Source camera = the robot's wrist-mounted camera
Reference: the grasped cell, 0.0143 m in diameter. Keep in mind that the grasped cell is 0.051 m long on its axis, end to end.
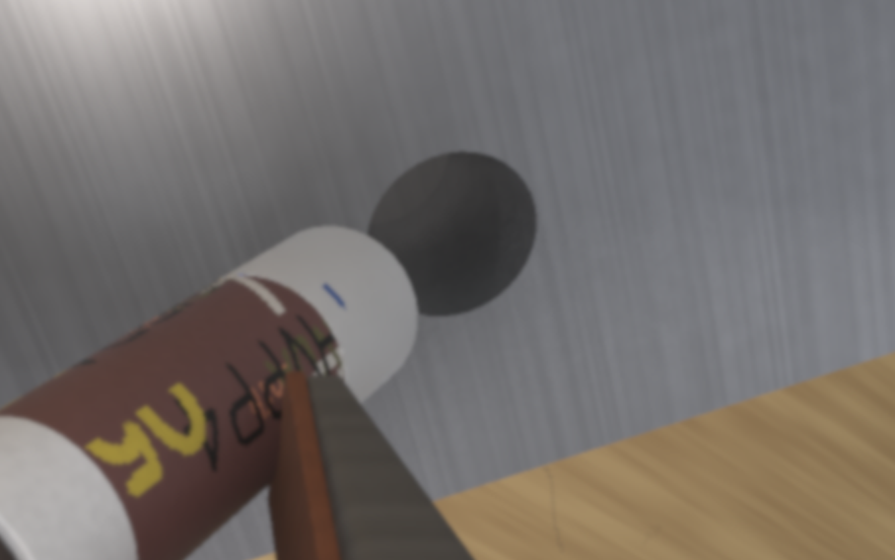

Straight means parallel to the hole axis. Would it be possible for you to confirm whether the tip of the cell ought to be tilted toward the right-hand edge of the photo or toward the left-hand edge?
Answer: It ought to be tilted toward the left-hand edge.

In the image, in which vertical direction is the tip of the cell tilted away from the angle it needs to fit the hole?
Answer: Up

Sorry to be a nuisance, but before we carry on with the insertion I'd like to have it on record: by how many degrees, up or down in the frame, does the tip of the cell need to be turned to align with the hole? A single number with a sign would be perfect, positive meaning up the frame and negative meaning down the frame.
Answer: -2°

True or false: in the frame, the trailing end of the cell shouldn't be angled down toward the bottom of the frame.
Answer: True

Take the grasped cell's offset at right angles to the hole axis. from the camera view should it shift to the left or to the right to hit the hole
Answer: to the right

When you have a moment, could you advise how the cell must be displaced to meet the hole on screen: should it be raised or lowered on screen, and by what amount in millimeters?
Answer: Raised, 3.1 mm

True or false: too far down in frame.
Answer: True

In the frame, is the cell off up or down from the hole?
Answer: down
